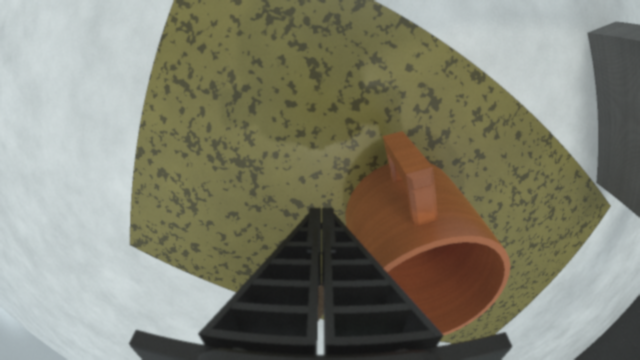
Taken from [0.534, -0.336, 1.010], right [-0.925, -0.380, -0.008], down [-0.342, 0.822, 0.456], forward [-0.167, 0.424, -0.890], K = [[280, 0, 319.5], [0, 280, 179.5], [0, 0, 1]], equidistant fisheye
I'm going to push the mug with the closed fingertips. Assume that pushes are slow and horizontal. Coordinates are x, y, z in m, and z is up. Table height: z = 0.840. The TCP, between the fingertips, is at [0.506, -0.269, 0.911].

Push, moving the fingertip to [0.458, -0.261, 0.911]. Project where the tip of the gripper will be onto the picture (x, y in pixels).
[403, 263]

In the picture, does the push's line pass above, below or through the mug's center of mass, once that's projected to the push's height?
Through it

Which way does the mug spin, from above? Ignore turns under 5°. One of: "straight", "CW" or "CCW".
straight

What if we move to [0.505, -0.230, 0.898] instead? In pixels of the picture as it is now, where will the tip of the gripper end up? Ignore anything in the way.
[296, 263]

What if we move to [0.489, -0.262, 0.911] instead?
[350, 245]

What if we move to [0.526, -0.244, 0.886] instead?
[271, 219]

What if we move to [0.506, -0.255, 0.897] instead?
[312, 228]

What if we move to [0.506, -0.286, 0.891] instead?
[336, 171]

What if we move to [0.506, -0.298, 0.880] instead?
[344, 143]

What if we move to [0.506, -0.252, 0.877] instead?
[310, 210]
